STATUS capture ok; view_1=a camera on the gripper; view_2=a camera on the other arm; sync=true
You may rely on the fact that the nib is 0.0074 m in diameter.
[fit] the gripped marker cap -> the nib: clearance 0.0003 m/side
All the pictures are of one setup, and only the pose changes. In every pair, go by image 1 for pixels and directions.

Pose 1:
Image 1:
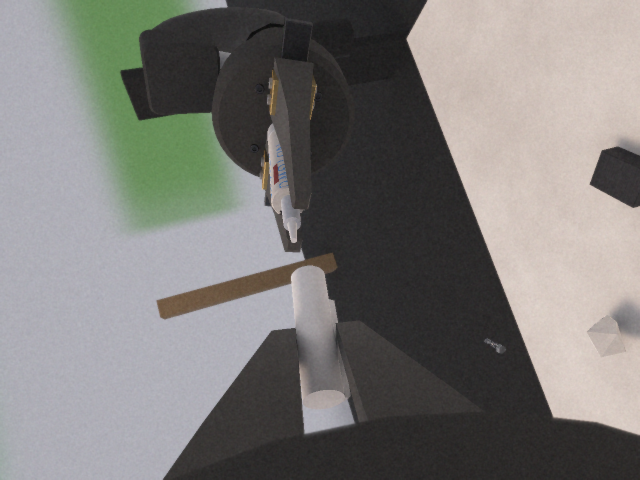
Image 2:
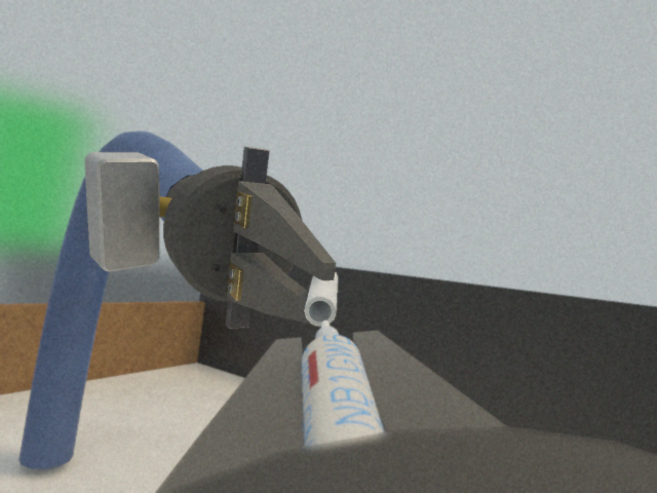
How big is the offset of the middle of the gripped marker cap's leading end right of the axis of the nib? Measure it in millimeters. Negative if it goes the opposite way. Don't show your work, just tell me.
3
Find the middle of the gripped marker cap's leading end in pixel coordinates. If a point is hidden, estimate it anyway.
[307, 276]
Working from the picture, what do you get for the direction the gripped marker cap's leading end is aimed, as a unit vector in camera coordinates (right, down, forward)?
[-0.12, -0.71, 0.70]
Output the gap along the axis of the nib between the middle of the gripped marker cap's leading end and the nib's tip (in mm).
19

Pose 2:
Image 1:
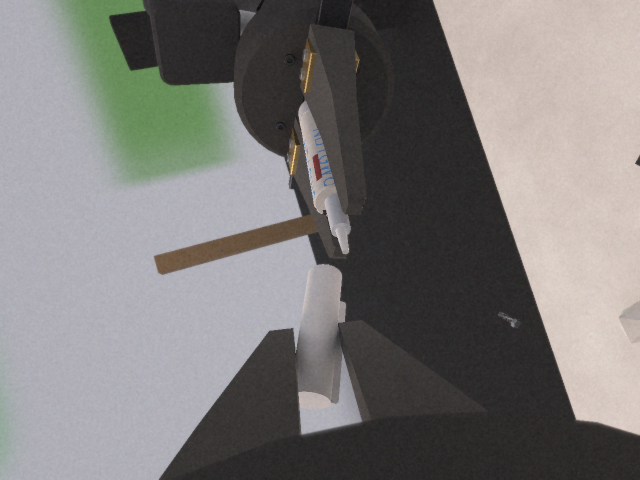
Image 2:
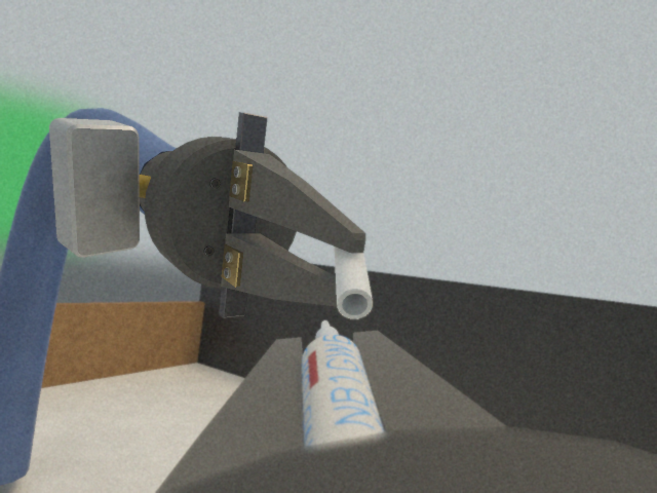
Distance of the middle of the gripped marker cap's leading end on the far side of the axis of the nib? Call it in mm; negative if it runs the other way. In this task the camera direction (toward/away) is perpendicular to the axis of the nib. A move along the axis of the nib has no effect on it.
8
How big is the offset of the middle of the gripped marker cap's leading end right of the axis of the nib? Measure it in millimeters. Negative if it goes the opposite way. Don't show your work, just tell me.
-8
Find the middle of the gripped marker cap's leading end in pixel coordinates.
[325, 274]
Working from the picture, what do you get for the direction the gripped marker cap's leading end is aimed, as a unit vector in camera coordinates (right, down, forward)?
[0.10, -0.73, 0.67]
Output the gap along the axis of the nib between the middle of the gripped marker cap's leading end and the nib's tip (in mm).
1

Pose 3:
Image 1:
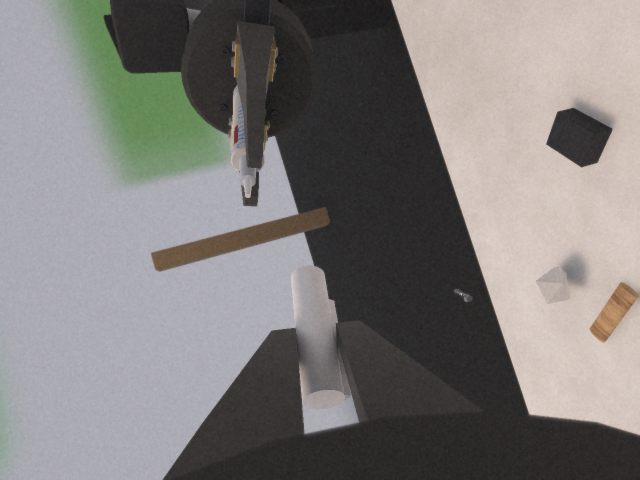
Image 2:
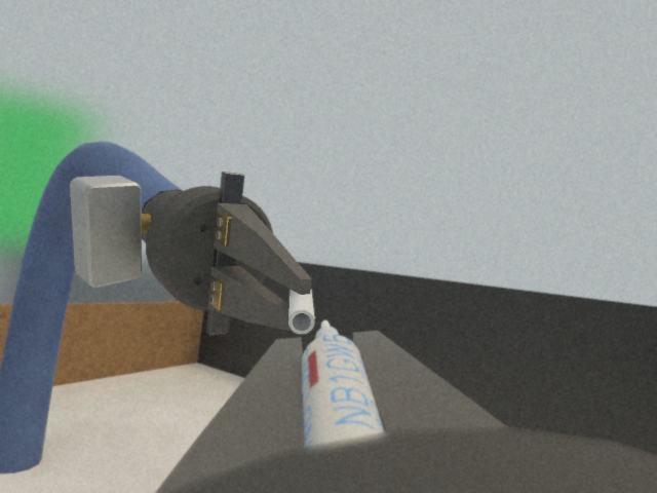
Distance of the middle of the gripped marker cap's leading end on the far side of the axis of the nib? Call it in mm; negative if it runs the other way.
-5
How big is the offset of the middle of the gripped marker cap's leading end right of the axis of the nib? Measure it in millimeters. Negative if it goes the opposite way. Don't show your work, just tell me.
20
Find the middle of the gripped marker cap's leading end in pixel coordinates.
[307, 276]
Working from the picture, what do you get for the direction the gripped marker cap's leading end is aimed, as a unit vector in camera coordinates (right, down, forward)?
[-0.12, -0.71, 0.70]
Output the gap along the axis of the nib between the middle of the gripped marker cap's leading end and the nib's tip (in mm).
50

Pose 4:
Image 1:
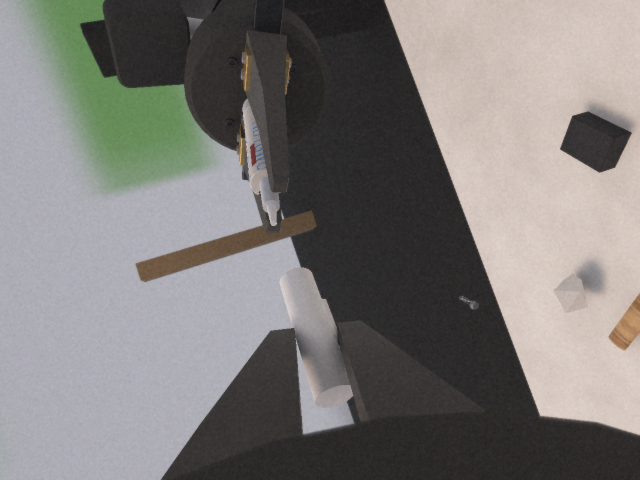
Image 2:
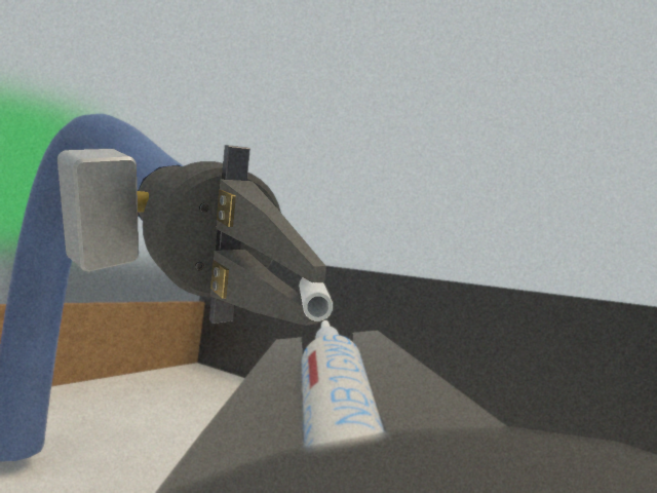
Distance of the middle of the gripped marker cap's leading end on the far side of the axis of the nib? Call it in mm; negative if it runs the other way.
0
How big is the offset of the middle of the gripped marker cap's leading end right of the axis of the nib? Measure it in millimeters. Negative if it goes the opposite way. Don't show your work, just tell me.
5
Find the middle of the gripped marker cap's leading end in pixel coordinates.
[296, 278]
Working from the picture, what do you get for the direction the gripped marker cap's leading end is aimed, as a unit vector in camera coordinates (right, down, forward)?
[-0.28, -0.67, 0.69]
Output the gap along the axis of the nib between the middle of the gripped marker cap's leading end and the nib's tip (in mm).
28

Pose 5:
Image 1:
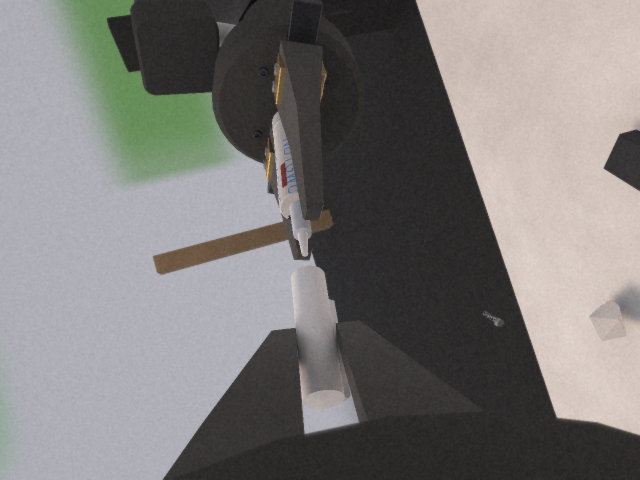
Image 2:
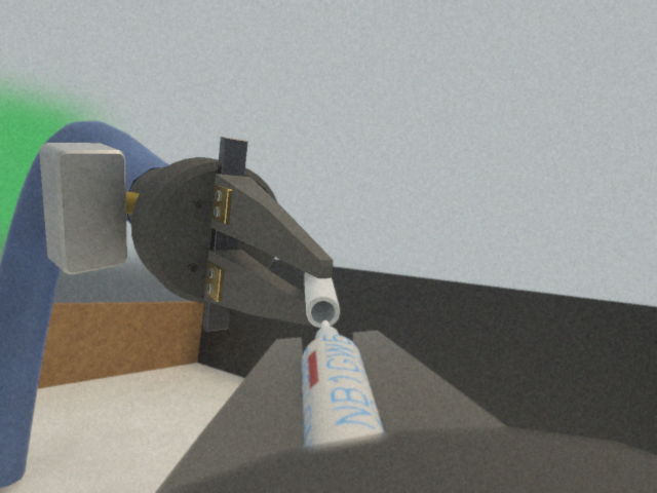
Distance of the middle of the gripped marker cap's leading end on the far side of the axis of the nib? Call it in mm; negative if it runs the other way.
0
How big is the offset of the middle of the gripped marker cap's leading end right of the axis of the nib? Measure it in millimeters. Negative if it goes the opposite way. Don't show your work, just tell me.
0
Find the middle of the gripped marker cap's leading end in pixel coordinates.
[307, 276]
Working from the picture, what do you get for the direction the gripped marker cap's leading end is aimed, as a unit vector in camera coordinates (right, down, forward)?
[-0.12, -0.71, 0.70]
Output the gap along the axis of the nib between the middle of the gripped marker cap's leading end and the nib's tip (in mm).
10

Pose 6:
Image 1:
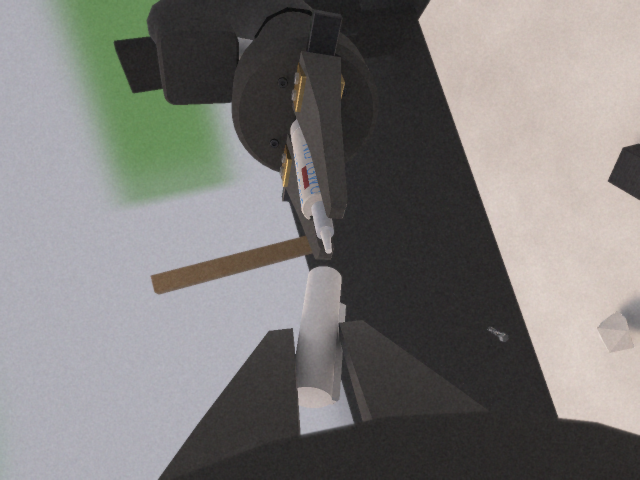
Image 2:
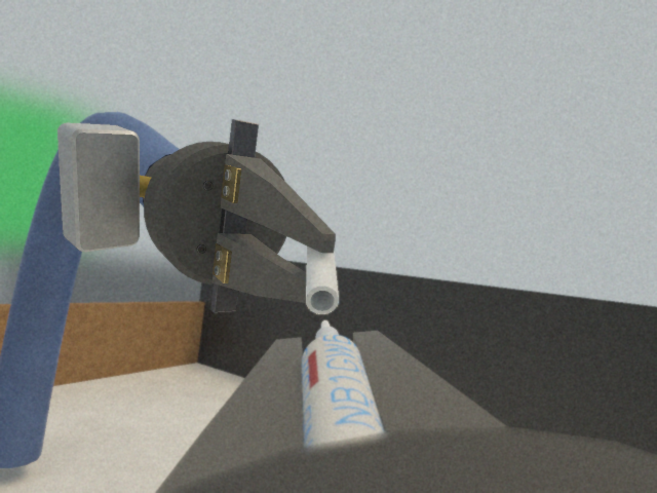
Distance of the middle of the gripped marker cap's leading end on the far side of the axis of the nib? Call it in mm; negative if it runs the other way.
-1
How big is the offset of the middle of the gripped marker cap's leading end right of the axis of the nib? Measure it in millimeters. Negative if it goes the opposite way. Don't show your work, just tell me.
-3
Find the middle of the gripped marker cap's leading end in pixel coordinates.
[324, 277]
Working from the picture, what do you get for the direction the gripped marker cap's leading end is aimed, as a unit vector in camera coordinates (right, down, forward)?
[0.09, -0.68, 0.73]
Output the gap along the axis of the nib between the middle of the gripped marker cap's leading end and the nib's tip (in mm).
13
